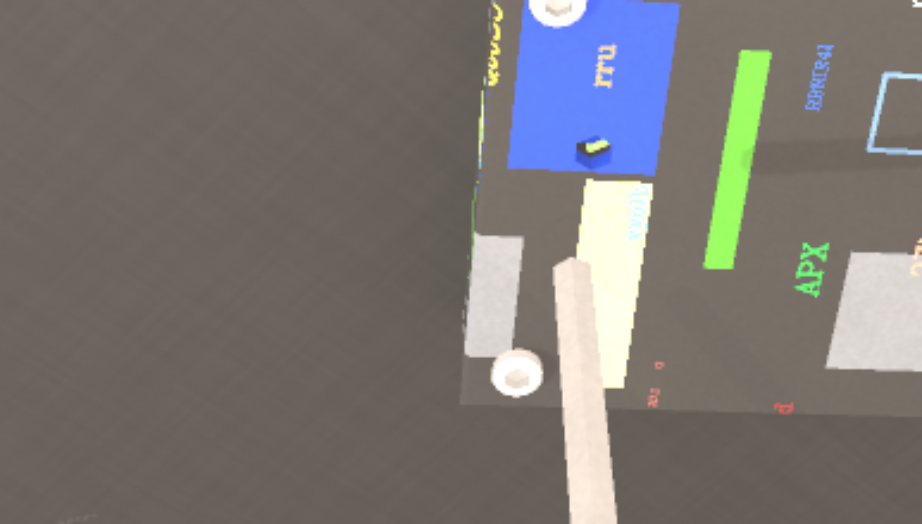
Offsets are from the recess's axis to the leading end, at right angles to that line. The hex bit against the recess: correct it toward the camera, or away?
toward the camera

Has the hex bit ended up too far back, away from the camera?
Yes

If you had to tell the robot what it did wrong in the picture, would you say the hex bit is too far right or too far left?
I'd say it's too far left.

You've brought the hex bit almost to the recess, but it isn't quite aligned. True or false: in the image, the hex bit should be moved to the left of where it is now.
False

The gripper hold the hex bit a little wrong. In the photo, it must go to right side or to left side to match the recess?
Right side

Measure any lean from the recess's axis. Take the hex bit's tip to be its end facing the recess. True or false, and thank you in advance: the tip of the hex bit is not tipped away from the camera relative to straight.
True

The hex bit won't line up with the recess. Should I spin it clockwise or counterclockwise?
Spin it 9.9° clockwise.

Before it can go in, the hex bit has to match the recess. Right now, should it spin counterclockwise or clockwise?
clockwise
